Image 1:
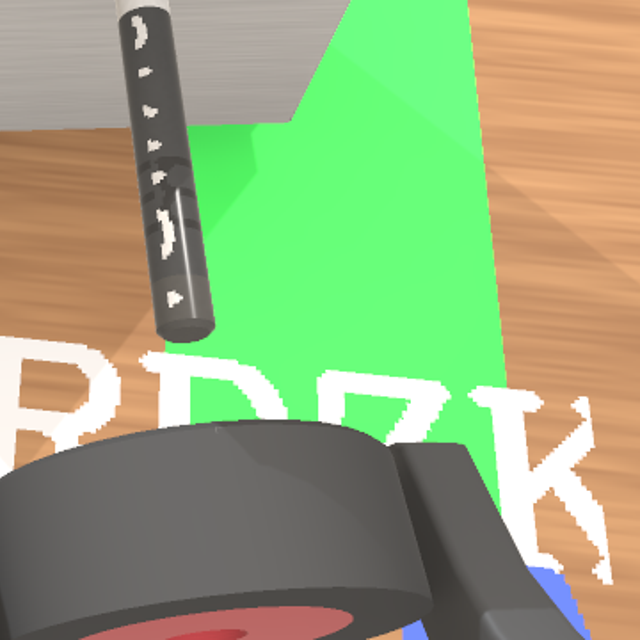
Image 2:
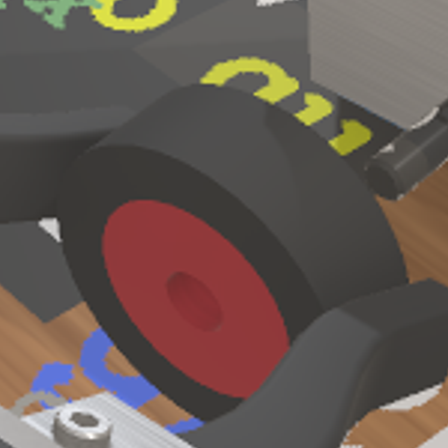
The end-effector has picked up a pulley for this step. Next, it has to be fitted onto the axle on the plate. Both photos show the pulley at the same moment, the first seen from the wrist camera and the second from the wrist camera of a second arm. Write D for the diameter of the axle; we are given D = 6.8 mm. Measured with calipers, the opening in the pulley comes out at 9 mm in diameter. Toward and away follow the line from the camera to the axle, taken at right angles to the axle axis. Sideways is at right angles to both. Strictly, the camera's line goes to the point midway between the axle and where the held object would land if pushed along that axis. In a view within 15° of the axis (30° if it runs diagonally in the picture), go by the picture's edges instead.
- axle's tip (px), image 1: (186, 335)
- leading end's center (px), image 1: (175, 487)
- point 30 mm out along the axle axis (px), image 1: (223, 606)
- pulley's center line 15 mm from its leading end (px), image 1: (202, 631)
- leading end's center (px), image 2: (273, 234)
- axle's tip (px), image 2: (381, 182)
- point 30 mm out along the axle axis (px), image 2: (230, 305)
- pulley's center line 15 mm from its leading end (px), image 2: (198, 299)
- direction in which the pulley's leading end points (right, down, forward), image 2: [0.53, -0.57, 0.62]
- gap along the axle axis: 17.7 mm
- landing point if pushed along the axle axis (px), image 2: (360, 165)
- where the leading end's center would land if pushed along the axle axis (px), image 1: (156, 333)
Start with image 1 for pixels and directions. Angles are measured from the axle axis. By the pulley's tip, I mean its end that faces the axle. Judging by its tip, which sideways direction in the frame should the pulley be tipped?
Right
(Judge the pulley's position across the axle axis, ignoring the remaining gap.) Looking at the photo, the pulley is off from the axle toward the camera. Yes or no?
Yes
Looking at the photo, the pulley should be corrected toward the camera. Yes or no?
No
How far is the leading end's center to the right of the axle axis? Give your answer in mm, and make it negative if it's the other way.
-3.4
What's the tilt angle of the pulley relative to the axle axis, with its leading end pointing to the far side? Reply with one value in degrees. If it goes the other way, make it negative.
1
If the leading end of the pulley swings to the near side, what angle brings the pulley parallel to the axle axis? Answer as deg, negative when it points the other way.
1
